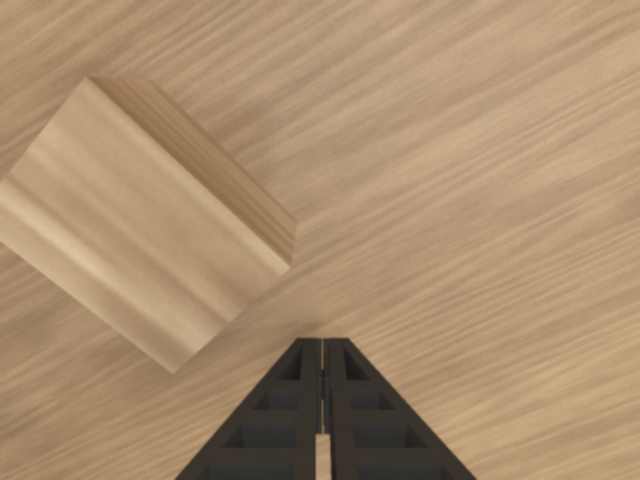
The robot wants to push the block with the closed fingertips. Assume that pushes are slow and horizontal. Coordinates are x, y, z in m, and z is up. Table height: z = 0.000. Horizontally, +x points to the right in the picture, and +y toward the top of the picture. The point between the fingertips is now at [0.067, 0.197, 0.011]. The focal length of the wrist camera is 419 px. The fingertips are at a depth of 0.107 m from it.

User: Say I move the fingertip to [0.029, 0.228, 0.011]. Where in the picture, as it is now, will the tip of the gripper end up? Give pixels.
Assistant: [158, 250]

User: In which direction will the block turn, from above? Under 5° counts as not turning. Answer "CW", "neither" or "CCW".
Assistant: CW
